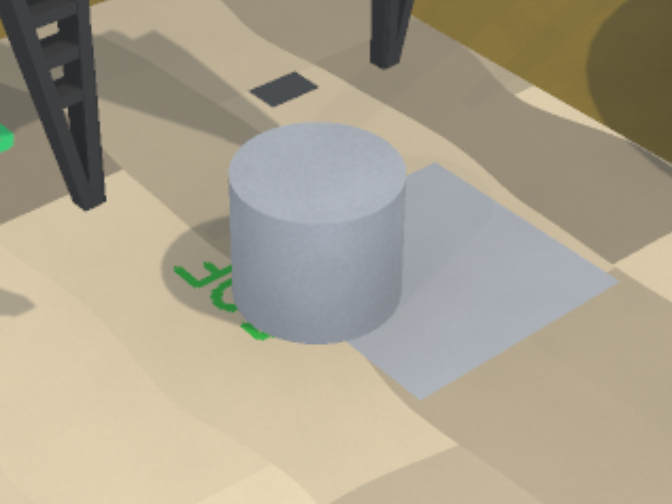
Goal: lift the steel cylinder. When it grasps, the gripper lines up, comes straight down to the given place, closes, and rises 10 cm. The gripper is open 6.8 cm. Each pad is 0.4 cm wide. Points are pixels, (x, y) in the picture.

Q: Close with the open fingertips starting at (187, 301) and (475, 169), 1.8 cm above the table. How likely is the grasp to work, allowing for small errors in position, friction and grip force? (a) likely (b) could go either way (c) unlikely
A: a
